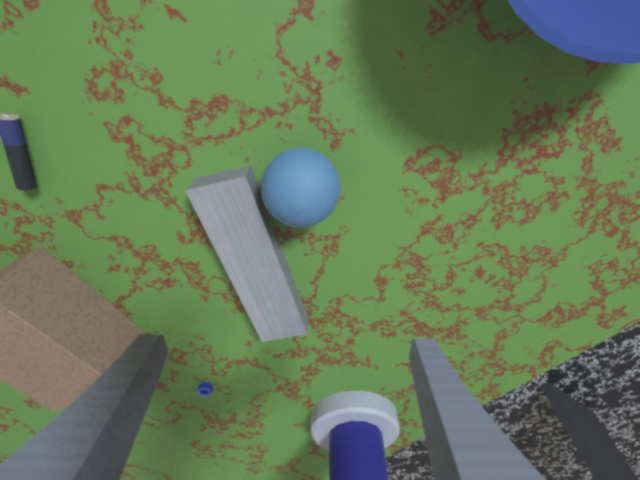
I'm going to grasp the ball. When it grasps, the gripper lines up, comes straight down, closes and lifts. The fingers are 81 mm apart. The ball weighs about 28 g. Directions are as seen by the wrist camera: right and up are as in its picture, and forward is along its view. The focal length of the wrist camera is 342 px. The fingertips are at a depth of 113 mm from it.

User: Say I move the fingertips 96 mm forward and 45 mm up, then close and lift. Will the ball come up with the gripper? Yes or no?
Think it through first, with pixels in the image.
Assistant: Open fingertips: (236, 221) and (369, 223)
Their height above the table: 20 mm
Way in: clear.
The fingers overlap it by 13 mm from their tips.
They meet a corner or a slope.
That's too steep for friction to hold.
Answer: No

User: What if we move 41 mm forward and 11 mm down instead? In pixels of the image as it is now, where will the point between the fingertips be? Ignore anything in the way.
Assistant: (296, 340)

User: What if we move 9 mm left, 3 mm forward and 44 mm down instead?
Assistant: (262, 471)
